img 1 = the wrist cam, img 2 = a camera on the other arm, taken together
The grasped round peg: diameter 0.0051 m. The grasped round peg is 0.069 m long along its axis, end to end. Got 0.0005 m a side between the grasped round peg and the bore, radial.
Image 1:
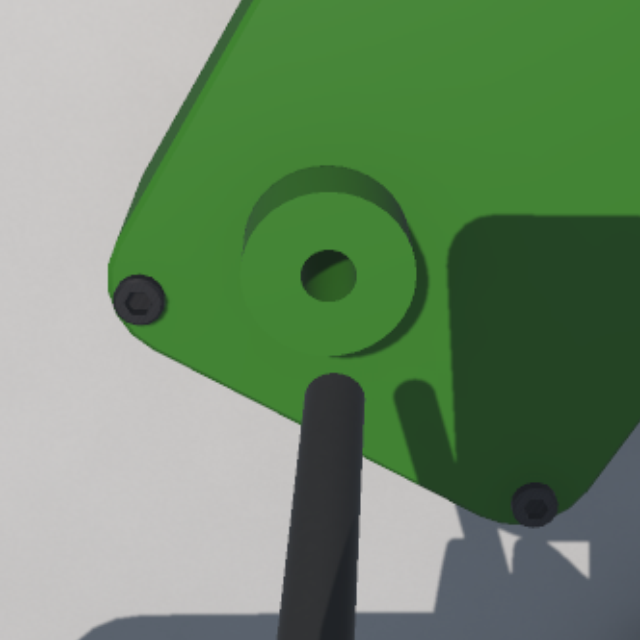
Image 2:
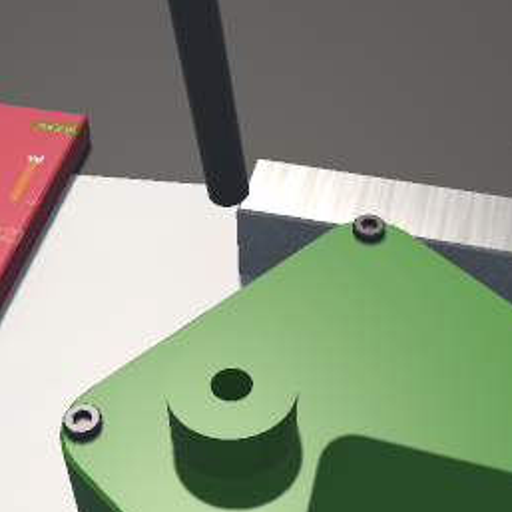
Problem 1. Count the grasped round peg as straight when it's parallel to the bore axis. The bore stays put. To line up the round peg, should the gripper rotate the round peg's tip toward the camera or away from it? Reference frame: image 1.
Rotate the tip 7° away from the camera.

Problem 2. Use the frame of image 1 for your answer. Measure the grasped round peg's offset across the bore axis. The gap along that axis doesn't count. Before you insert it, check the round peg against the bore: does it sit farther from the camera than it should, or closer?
Closer

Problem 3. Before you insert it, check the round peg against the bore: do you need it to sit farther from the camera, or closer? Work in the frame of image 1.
Farther
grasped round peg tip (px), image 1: (334, 398)
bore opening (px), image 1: (328, 276)
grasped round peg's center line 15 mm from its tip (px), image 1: (326, 508)
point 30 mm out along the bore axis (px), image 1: (333, 397)
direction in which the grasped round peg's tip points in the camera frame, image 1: [0.00, -0.50, 0.87]
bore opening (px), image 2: (231, 384)
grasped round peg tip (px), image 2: (228, 191)
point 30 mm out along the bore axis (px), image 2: (224, 235)
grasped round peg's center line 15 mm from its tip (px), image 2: (211, 98)
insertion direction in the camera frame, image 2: [-0.01, 0.67, 0.74]
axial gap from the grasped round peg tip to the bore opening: 35 mm
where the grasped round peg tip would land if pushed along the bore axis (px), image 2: (236, 372)
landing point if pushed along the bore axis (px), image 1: (328, 255)

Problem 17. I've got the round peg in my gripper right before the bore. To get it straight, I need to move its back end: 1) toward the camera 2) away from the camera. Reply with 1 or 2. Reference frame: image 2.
2

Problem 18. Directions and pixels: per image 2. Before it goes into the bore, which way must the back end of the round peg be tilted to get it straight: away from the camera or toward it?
The back end must be tilted 5° away from the camera.
